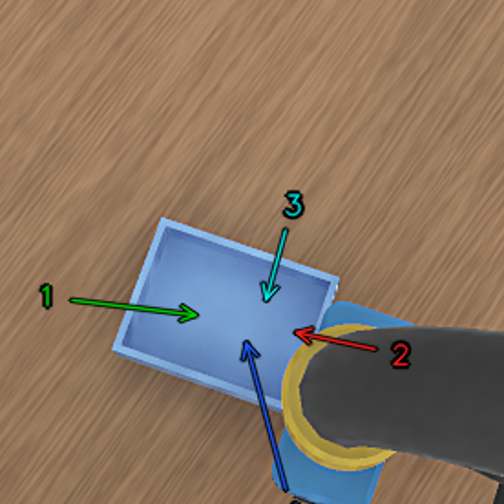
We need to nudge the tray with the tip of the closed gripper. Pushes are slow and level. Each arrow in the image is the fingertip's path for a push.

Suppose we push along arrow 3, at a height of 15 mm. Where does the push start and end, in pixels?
From (285, 229) to (266, 299)

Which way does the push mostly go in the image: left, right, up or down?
down

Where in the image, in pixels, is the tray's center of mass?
(227, 318)

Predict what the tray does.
It slides, and turns clockwise by about 10° (seen from above).
